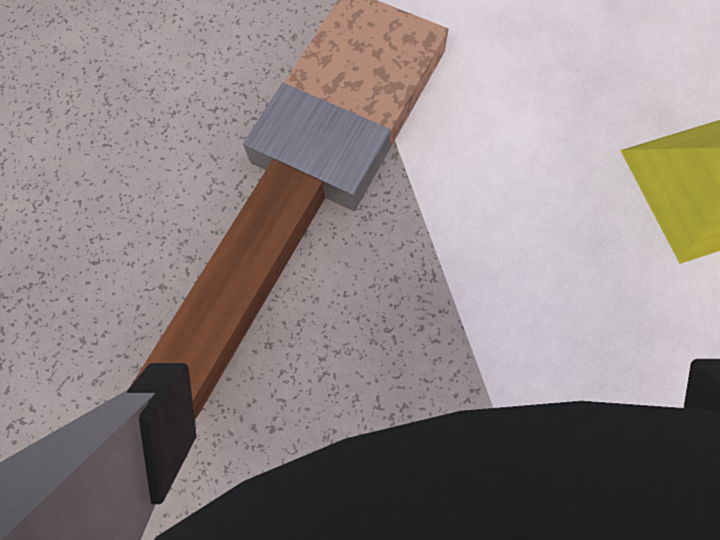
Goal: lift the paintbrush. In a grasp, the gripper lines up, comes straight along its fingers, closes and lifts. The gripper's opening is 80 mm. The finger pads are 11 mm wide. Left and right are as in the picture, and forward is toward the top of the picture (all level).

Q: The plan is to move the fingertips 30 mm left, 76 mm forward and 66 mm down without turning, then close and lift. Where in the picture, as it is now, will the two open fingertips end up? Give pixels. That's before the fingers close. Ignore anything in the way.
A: (184, 177) and (438, 173)

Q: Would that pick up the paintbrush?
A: No.

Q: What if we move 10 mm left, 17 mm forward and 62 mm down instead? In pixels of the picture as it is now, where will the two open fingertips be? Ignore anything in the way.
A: (230, 359) and (522, 357)
